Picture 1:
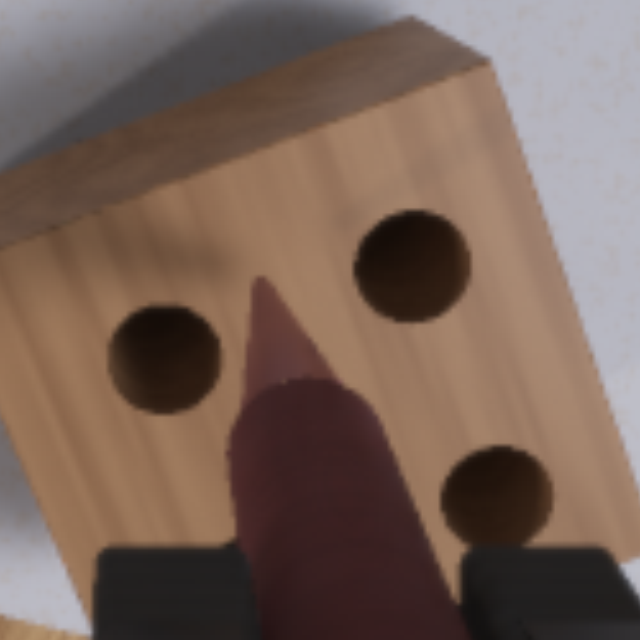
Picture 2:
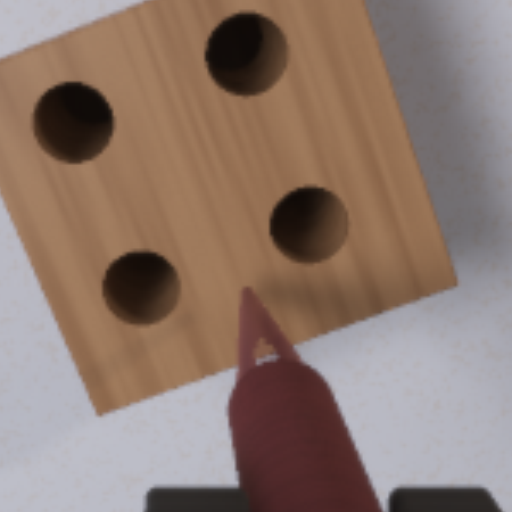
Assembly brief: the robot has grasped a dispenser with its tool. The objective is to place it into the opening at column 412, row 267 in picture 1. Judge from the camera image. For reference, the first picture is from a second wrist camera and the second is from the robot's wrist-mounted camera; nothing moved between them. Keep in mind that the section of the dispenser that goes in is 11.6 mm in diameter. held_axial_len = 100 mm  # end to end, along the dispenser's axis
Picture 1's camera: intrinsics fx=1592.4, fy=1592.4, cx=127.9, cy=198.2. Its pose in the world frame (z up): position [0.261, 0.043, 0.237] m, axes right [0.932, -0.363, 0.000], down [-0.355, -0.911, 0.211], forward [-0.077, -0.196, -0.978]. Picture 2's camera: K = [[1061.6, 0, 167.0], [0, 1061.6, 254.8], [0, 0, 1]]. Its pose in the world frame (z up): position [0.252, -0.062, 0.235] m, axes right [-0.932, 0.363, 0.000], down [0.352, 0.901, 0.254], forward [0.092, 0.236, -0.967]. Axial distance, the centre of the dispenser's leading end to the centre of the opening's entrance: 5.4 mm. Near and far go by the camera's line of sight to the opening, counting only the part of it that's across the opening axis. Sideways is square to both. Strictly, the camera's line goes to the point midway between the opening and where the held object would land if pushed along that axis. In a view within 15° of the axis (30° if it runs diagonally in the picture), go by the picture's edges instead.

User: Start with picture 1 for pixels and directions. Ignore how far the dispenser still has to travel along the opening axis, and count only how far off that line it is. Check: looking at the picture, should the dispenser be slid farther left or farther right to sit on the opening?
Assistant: Farther right
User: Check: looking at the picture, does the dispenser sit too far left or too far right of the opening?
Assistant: Too far left
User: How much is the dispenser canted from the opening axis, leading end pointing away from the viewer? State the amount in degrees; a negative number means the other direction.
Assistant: 0
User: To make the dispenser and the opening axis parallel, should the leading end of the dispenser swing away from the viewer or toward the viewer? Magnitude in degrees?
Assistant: 0 degrees
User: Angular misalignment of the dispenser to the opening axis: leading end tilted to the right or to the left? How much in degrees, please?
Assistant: right, 1 degree
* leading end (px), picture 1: (261, 285)
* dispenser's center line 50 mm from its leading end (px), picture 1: (304, 444)
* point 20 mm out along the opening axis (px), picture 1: (445, 314)
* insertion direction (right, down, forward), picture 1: [0.00, -0.21, 0.98]
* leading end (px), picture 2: (247, 292)
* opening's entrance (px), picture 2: (141, 288)
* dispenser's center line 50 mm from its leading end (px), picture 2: (279, 403)
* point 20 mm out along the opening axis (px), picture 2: (138, 323)
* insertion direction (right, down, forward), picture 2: [0.00, -0.25, 0.97]
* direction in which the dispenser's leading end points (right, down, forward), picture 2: [-0.01, -0.25, 0.97]
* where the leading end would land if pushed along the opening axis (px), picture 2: (244, 283)
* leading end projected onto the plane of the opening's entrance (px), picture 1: (258, 274)
